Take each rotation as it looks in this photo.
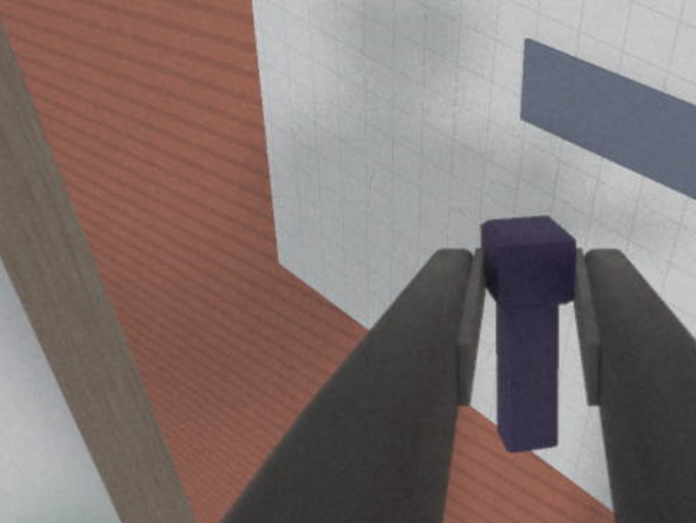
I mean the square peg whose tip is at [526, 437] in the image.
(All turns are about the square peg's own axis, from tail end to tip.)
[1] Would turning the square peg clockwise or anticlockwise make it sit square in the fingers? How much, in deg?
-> 16 degrees clockwise
